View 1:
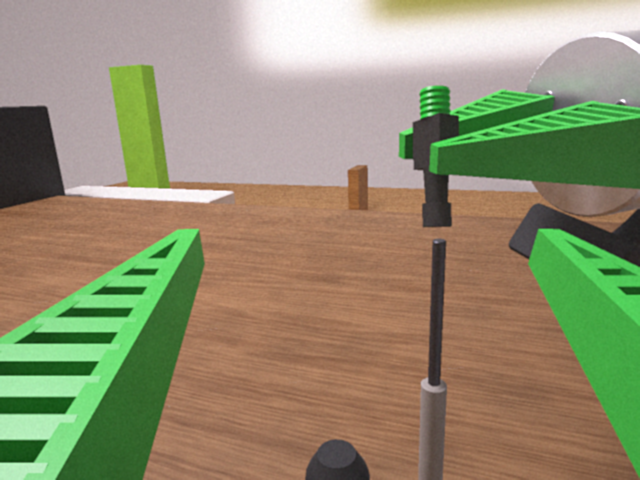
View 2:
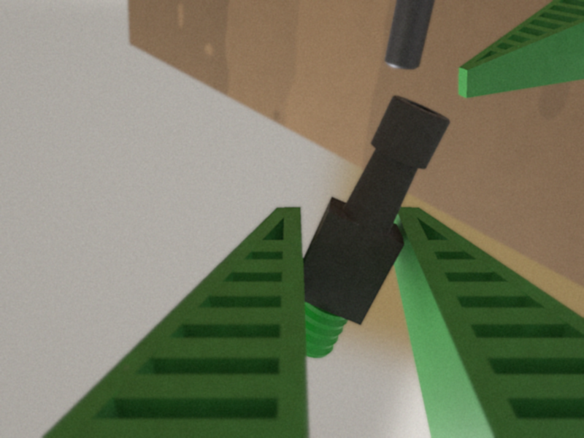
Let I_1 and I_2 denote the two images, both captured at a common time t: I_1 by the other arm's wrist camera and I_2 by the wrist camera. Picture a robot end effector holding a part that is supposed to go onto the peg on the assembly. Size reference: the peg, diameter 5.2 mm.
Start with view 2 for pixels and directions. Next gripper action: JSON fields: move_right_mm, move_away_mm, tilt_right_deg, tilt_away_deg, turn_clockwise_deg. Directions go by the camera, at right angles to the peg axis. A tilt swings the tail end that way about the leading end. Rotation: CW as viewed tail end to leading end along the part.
{"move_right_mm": -4.5, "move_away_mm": -6.5, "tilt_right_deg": 13, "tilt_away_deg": 10, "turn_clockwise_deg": 0}
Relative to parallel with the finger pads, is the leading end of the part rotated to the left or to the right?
right
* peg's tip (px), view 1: (439, 240)
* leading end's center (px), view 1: (437, 227)
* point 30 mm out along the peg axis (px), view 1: (442, 160)
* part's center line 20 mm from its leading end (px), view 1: (436, 171)
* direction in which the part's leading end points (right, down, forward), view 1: [0.02, 1.00, 0.01]
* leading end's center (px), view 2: (422, 107)
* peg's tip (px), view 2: (401, 65)
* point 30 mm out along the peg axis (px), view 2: (363, 238)
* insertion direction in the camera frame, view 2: [0.12, -0.86, -0.49]
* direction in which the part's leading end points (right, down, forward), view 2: [0.37, -0.85, -0.36]
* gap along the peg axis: 7.3 mm
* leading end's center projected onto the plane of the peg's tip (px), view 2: (433, 62)
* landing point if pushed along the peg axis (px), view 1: (436, 246)
